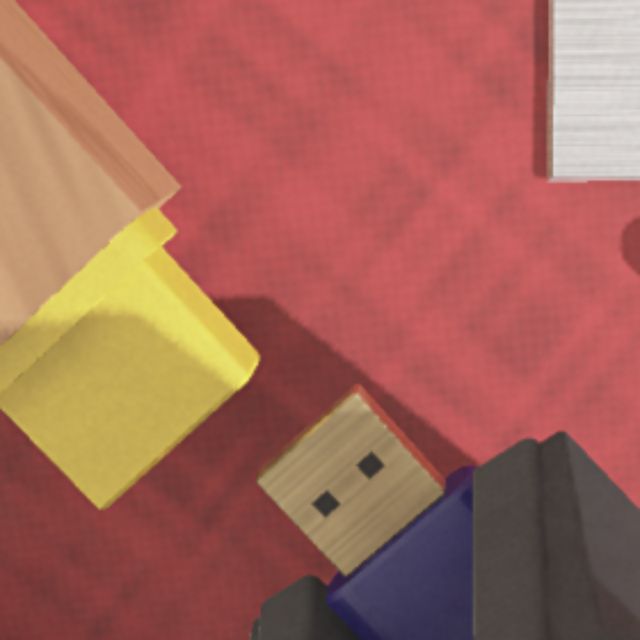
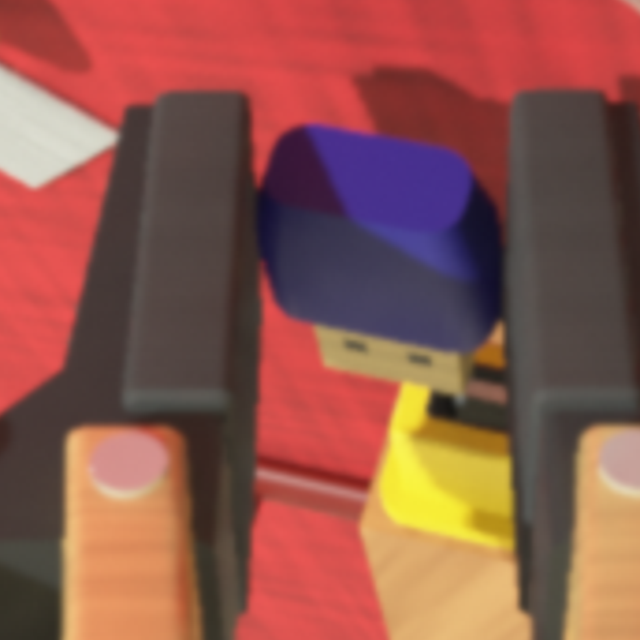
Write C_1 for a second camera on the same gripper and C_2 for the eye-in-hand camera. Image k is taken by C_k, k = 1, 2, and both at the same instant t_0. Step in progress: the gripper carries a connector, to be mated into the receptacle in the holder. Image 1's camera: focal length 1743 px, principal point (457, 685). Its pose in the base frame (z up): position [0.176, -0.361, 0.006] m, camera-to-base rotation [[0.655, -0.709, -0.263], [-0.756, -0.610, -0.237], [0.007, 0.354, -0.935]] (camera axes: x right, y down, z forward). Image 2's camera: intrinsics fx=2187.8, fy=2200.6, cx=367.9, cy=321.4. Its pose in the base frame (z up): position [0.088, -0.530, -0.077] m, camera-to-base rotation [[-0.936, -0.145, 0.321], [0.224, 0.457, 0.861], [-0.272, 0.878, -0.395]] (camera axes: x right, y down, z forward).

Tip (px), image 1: (306, 430)
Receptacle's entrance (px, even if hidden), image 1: (183, 433)
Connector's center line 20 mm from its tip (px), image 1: (455, 593)
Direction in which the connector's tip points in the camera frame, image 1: [-0.66, -0.70, -0.27]
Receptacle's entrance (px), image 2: (507, 402)
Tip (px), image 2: (400, 357)
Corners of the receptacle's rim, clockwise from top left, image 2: (443, 358), (588, 390), (574, 446), (427, 413)
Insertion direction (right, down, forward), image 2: [0.09, 0.43, 0.90]
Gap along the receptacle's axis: 7 mm
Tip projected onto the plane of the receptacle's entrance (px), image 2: (406, 391)
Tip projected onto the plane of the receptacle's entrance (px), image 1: (252, 372)
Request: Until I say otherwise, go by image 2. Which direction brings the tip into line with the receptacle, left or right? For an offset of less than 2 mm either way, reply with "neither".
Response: Right
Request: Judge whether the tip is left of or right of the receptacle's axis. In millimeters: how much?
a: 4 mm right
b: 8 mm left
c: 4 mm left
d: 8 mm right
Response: b
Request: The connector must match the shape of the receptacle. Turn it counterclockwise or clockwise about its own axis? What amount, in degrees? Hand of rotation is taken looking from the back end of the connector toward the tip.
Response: 0°
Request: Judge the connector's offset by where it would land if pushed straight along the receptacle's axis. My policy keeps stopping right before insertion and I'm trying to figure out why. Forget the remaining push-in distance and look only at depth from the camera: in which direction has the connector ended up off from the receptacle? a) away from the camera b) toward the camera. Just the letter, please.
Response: a
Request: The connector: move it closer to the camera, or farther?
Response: Closer
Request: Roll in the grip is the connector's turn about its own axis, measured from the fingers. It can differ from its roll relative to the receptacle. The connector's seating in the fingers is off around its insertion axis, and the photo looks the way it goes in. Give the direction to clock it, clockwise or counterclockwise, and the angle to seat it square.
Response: counterclockwise, 15°
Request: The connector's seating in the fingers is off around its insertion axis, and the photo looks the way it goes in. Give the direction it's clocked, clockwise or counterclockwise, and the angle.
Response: clockwise, 15°
